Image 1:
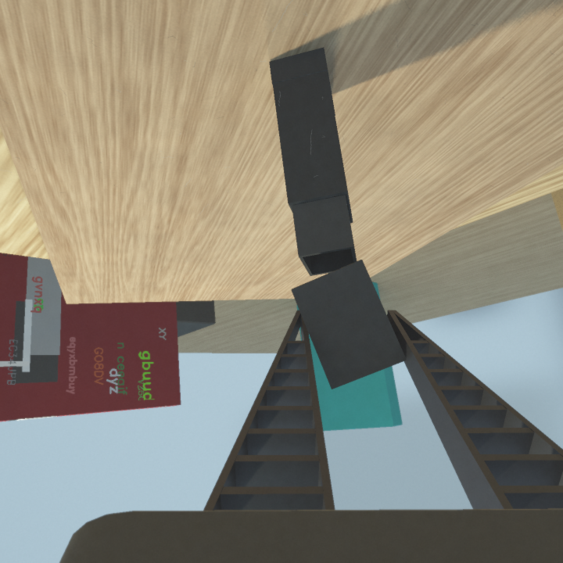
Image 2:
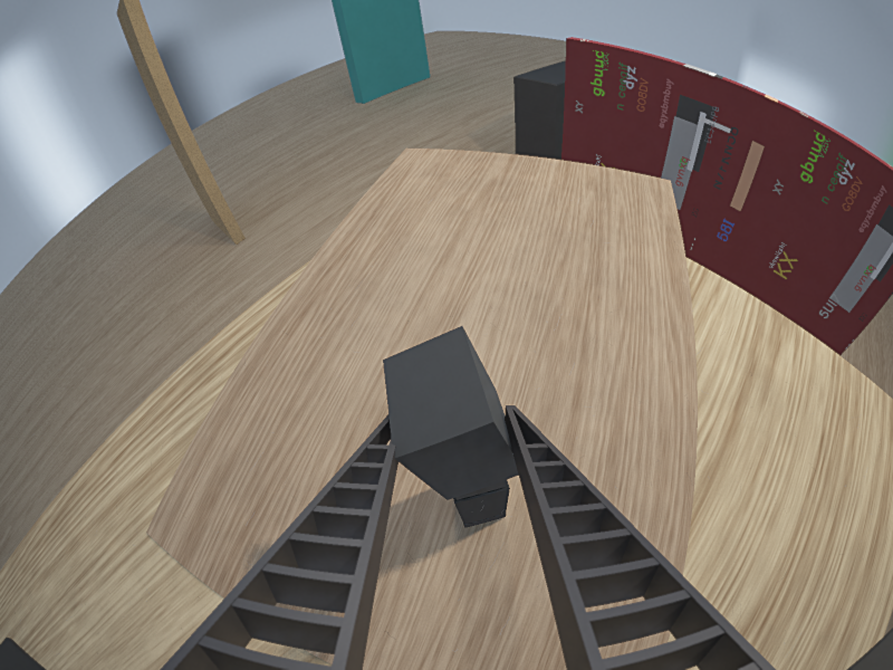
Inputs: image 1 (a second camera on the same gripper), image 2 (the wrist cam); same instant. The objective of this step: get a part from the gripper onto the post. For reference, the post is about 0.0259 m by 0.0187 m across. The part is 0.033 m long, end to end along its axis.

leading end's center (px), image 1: (329, 280)
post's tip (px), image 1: (330, 262)
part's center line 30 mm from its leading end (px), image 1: (363, 361)
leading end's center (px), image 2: (473, 443)
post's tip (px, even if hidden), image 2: (469, 444)
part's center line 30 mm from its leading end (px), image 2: (436, 394)
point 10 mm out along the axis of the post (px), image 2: (467, 432)
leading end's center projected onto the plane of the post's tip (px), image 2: (474, 450)
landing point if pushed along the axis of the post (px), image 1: (326, 260)
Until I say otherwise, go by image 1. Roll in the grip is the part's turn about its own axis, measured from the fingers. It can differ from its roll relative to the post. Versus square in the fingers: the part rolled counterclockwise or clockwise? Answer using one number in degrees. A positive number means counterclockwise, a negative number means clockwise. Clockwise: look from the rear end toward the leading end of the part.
12
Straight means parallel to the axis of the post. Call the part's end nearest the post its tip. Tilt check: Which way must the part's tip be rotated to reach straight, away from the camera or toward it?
The tip must be rotated 7° away from the camera.
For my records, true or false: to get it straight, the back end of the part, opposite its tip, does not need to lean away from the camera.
True
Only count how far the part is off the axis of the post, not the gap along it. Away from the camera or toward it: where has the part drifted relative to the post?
Toward it
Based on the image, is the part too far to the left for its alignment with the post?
Yes
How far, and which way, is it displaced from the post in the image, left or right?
1.1 mm left
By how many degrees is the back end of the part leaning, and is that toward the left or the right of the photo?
14°, toward the right.
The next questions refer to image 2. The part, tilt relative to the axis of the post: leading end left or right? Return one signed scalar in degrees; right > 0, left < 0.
15
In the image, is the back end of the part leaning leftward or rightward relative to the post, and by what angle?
Leftward, 15°
